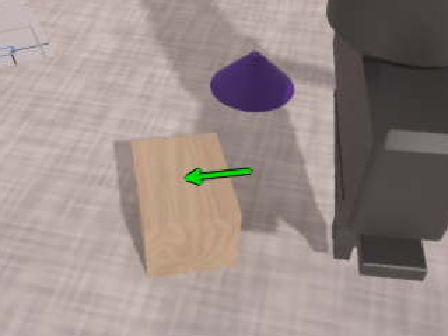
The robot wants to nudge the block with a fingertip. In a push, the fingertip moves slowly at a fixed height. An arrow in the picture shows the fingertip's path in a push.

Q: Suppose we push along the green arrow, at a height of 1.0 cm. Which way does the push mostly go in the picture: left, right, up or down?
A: left

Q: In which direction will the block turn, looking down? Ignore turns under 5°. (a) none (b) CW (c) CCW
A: c
